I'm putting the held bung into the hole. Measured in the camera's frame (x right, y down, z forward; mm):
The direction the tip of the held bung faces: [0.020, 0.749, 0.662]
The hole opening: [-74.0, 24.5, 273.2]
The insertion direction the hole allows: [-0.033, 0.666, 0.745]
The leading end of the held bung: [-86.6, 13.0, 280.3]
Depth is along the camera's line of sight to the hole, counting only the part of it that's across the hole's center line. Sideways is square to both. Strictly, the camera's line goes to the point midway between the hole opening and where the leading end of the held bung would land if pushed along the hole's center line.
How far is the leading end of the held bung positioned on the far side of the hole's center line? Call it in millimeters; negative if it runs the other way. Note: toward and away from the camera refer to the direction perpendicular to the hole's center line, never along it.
+17.2
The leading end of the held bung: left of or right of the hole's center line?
left
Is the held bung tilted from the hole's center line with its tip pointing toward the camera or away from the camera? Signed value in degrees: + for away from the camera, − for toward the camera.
-7
